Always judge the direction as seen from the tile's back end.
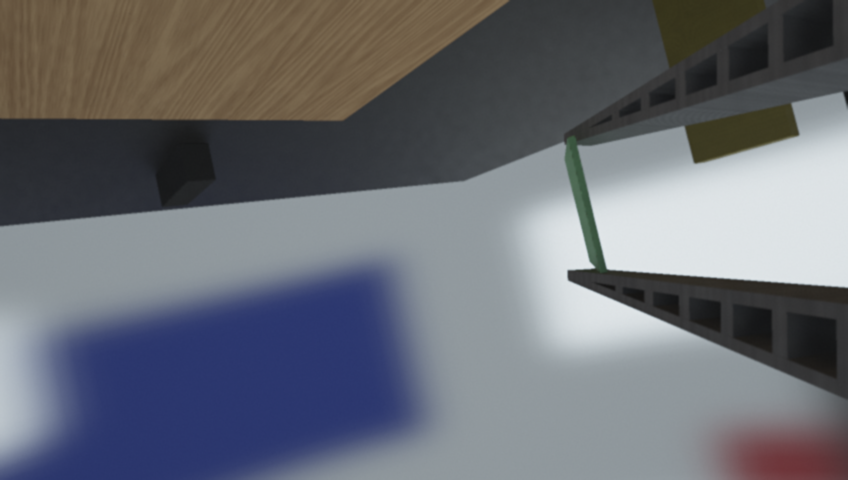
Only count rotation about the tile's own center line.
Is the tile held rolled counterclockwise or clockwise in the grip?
Counterclockwise

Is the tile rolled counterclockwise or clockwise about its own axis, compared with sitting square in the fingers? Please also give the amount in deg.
Counterclockwise, 12°
